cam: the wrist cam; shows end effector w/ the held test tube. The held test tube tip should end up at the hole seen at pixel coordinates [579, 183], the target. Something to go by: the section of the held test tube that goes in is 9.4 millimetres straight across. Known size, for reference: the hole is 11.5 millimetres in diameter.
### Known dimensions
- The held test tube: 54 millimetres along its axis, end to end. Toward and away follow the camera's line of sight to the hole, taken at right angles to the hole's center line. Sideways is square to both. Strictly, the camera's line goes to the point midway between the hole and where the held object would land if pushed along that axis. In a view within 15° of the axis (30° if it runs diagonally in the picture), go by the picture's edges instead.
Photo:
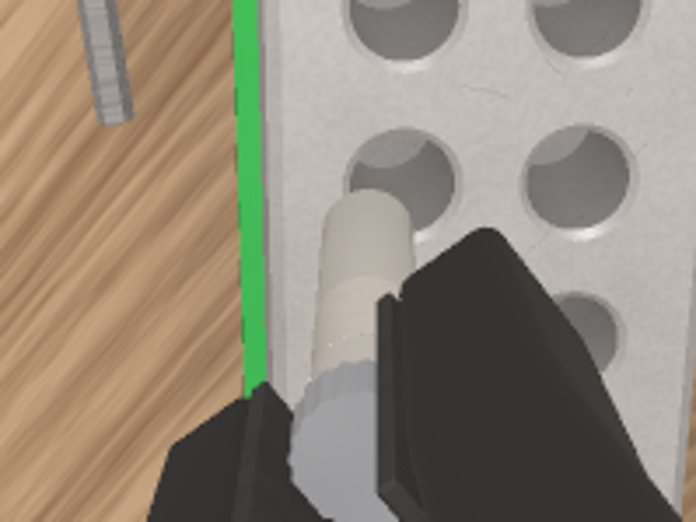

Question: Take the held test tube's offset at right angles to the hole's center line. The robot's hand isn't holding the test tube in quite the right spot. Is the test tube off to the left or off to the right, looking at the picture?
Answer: It's off to the left.

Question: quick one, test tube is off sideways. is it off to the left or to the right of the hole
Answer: to the left

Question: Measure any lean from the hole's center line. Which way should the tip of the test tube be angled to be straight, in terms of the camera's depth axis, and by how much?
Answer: Toward the camera, 3°

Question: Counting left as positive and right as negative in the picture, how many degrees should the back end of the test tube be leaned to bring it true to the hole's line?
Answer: -4°

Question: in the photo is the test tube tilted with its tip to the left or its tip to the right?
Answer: right
